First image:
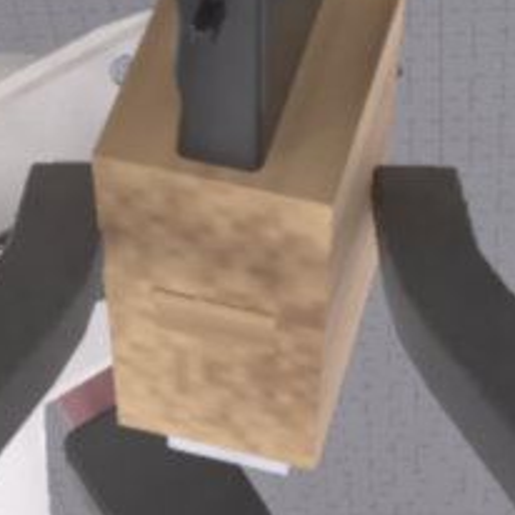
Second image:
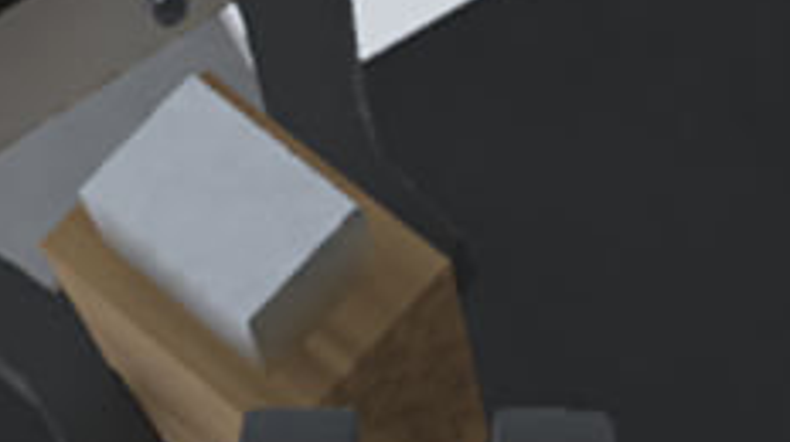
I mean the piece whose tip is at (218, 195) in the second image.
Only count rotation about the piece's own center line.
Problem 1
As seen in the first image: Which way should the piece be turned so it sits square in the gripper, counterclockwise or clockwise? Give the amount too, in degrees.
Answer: 15° counterclockwise

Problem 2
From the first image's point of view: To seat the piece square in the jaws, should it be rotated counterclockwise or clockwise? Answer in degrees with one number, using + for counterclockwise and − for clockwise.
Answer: 15

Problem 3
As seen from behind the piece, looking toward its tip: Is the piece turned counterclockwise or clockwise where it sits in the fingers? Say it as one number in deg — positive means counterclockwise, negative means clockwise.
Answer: -15

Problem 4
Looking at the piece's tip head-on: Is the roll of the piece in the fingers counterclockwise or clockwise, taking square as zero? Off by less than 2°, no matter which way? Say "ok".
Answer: counterclockwise
